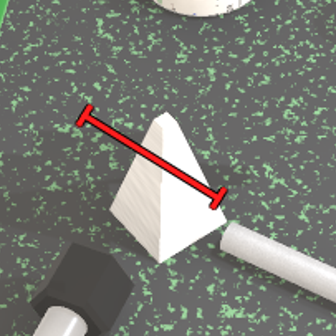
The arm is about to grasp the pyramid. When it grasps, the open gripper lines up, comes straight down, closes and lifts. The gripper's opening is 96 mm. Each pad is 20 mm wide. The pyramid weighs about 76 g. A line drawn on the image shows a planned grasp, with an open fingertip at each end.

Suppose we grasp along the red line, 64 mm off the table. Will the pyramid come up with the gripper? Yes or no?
Yes
